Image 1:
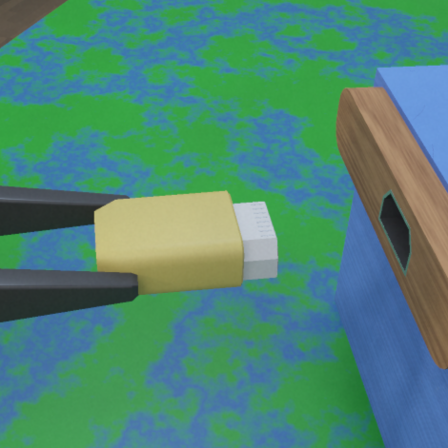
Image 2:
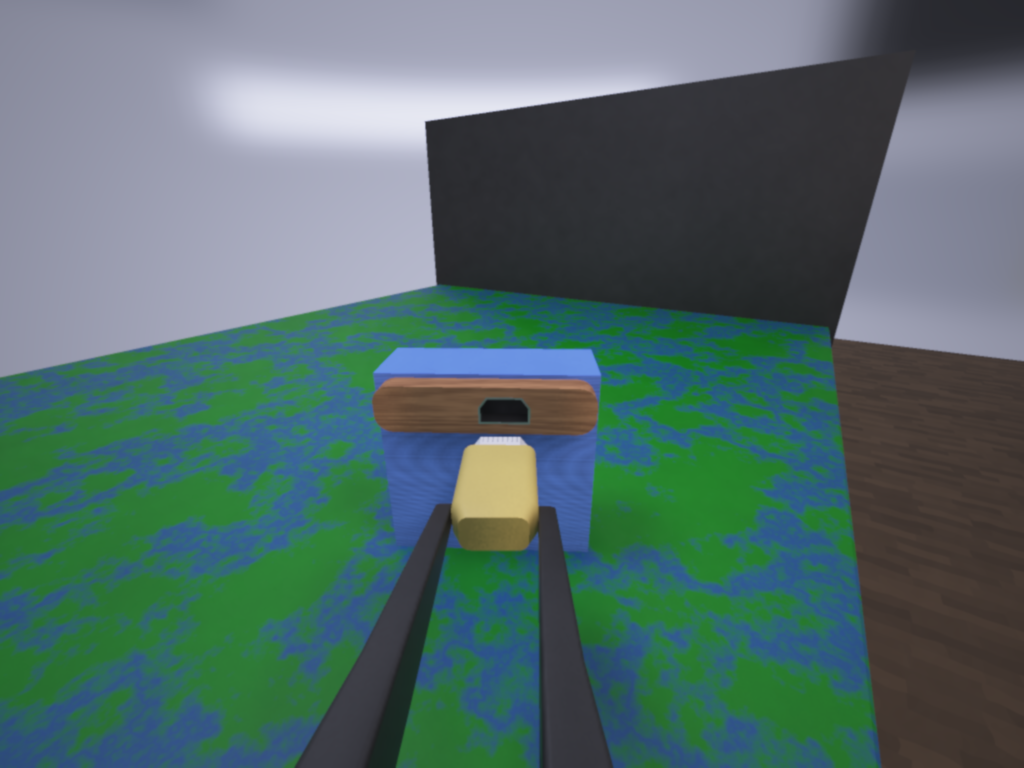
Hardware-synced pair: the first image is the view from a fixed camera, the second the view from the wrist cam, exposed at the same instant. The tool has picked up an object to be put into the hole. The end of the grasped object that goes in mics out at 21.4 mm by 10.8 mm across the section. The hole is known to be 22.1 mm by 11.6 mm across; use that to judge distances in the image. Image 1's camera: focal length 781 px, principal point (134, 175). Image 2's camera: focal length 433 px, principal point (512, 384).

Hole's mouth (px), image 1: (395, 227)
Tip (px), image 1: (269, 234)
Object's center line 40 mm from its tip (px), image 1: (119, 246)
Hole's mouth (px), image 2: (504, 411)
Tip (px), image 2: (500, 448)
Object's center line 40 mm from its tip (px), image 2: (494, 520)
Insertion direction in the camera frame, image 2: [0.05, -0.38, 0.92]
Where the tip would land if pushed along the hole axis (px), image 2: (506, 410)
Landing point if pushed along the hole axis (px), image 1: (397, 229)

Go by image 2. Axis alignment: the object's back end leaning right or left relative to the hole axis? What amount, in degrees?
Right, 2 degrees

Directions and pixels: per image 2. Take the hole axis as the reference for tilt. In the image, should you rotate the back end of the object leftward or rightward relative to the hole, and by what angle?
Leftward, 2°

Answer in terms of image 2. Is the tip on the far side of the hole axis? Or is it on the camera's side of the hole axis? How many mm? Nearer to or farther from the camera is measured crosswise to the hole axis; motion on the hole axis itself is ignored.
Camera's side, 0.5 mm

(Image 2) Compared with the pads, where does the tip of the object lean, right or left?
Left
